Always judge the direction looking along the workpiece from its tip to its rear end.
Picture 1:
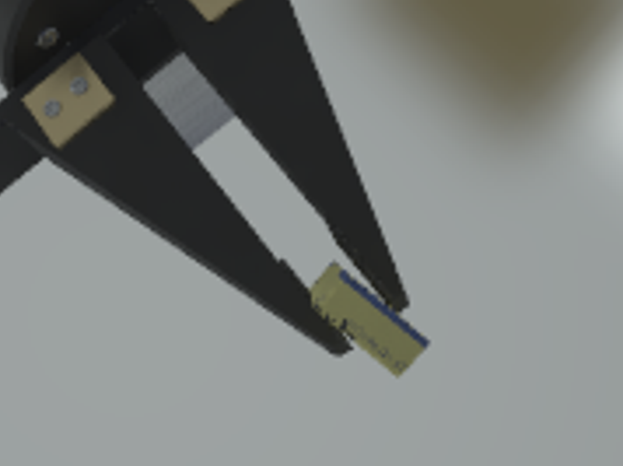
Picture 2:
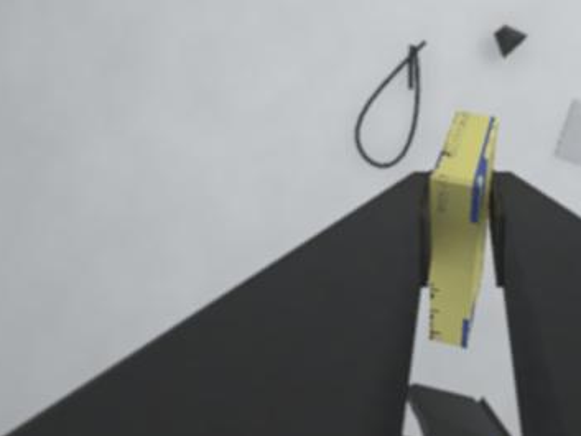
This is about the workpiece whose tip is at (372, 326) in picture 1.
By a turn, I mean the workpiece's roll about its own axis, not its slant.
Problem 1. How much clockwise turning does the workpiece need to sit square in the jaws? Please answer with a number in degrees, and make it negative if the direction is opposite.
13
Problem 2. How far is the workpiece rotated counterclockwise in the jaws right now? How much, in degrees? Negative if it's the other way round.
13
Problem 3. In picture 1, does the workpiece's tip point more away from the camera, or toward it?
toward
